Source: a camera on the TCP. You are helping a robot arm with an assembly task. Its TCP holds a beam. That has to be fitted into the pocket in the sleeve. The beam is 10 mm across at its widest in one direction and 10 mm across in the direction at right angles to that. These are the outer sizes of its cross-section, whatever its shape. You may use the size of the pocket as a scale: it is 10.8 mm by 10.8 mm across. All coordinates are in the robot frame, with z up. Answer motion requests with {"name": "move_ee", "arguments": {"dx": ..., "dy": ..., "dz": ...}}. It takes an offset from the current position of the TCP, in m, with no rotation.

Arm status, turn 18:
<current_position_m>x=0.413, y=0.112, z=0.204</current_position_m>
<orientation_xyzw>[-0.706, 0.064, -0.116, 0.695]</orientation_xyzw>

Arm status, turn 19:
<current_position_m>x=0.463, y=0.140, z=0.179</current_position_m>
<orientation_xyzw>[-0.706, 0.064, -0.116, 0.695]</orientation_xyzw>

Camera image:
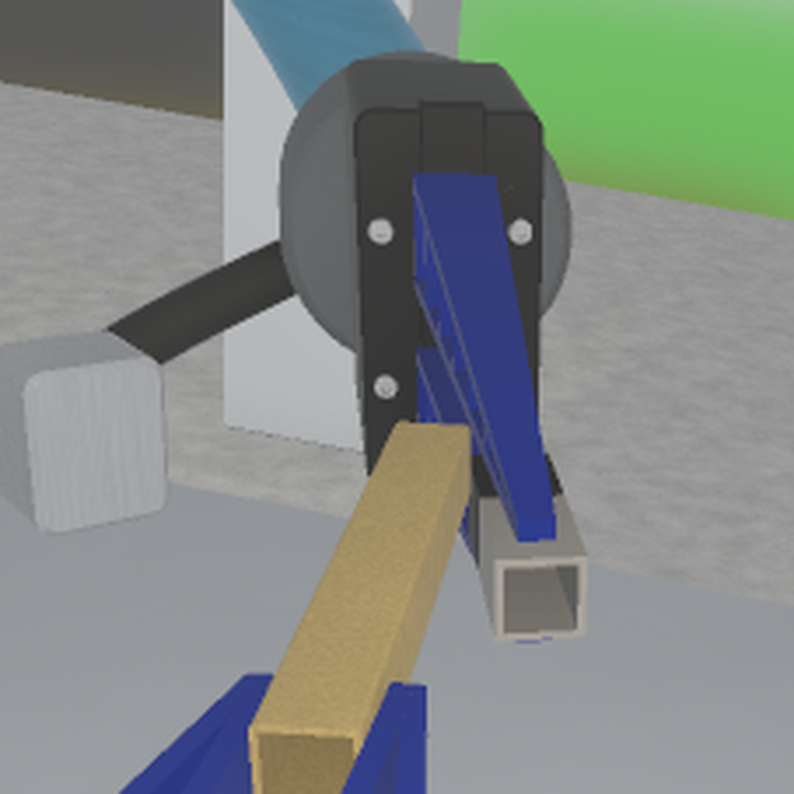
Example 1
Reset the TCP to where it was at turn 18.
{"name": "move_ee", "arguments": {"dx": -0.050, "dy": -0.028, "dz": 0.025}}
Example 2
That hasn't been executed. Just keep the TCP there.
{"name": "move_ee", "arguments": {"dx": 0.000, "dy": 0.000, "dz": 0.000}}
